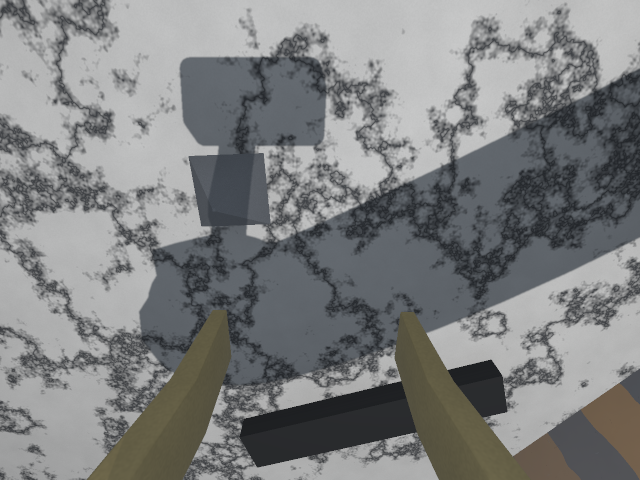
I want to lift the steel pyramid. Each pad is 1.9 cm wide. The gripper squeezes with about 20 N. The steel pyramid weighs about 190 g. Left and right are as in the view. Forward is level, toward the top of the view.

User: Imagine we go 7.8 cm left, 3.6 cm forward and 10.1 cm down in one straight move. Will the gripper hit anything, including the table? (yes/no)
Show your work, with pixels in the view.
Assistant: Path of the gripper's tip: [313, 335] to [174, 166]
Height above the table: 11.2 cm to 1.1 cm
After 11.7 cm, a finger hits the steel pyramid at [237, 195].
Answer: yes
